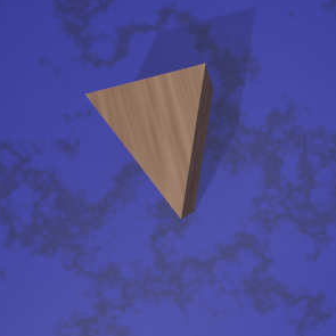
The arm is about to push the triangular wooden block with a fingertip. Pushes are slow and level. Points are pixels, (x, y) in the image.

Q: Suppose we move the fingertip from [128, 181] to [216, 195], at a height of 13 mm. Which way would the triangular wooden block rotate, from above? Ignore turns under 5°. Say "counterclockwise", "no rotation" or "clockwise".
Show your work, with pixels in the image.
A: In the image, it goes mostly right.
The center of mass is at [167, 132]. Projected to the push's height, it's at [171, 134].
The push's line passes below the center of mass.
Pushing right, below the center of mass, turns it counterclockwise.
Answer: counterclockwise
